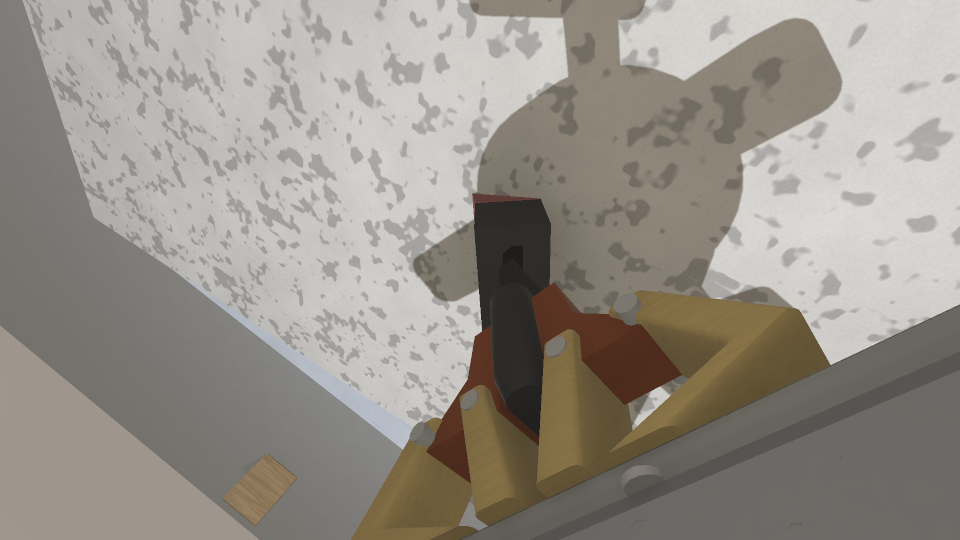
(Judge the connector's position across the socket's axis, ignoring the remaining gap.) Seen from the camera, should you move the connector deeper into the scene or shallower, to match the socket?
Deeper

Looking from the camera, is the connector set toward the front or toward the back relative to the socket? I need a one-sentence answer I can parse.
It is set toward the front.

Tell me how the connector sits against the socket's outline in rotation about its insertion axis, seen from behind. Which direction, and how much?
Counterclockwise, 37 degrees

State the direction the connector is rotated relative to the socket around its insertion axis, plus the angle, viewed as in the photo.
counterclockwise, 37°

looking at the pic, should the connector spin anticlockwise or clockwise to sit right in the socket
clockwise
